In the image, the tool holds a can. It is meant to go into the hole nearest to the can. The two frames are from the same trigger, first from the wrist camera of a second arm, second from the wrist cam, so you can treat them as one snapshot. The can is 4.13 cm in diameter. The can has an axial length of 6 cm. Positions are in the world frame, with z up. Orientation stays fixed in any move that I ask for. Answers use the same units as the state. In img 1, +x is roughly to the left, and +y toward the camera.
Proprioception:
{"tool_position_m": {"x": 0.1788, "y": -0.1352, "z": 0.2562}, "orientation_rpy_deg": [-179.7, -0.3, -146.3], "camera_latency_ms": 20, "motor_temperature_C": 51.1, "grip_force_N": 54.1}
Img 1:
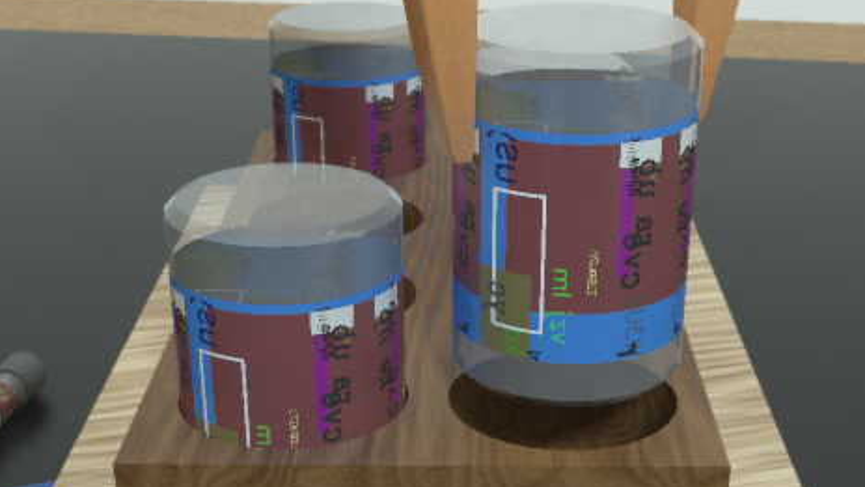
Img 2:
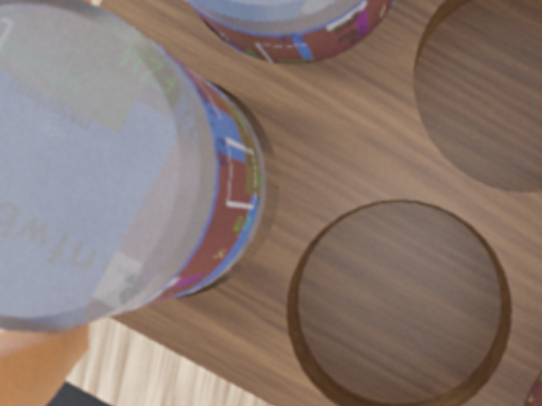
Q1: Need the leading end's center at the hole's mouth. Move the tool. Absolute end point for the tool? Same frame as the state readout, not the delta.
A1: {"x": 0.1792, "y": -0.1356, "z": 0.2487}
